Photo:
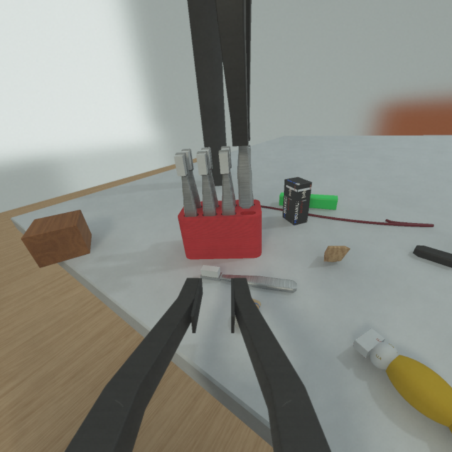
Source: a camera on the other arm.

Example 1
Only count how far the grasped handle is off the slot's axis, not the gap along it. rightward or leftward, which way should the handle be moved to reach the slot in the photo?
rightward
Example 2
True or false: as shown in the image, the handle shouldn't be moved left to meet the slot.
True
